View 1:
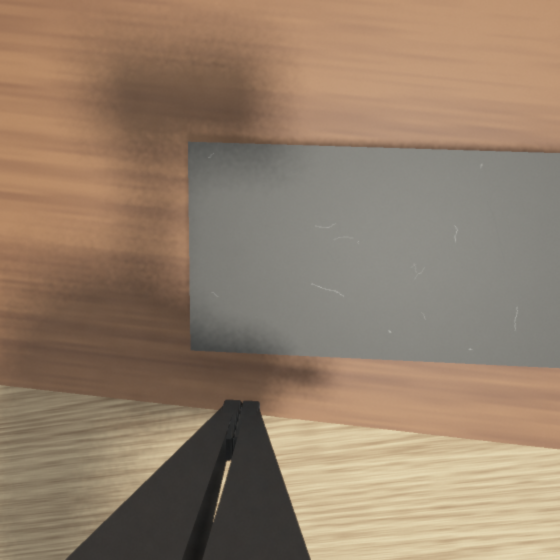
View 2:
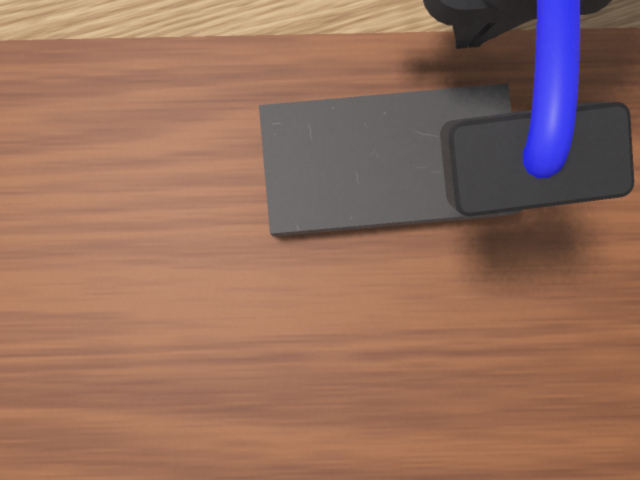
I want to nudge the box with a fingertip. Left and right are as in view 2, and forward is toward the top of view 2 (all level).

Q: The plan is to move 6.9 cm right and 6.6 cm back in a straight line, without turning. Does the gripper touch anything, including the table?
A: Yes.
